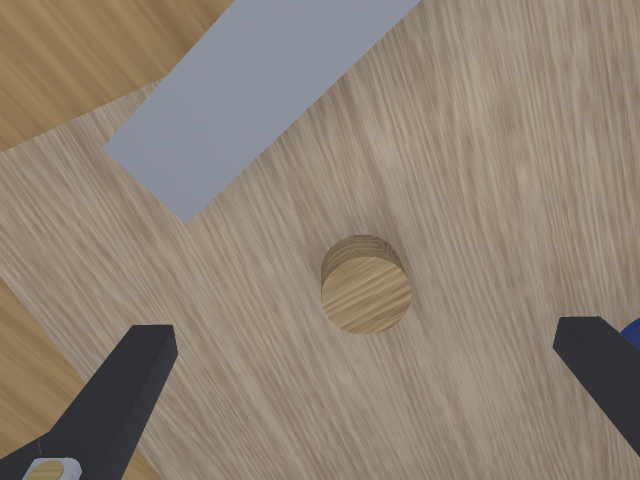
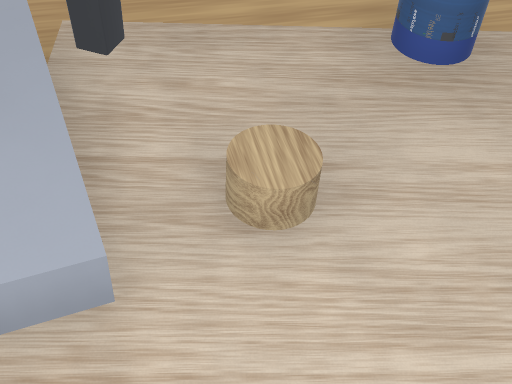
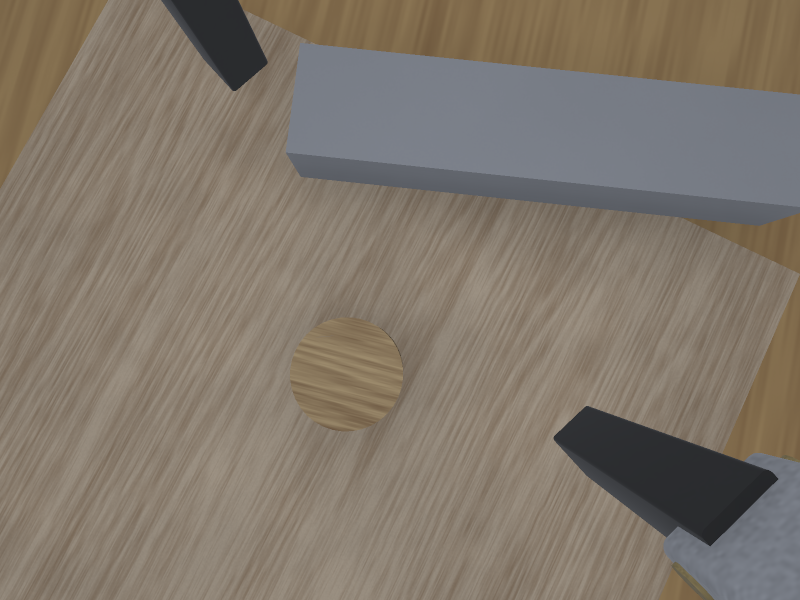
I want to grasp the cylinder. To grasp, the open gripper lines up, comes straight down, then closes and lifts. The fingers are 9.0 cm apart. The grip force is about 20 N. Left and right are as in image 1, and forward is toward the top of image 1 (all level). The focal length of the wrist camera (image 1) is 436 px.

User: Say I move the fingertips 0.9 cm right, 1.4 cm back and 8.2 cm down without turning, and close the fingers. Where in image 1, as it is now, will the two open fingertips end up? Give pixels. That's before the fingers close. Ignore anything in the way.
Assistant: (259, 250) and (472, 246)

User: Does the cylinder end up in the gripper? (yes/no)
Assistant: no
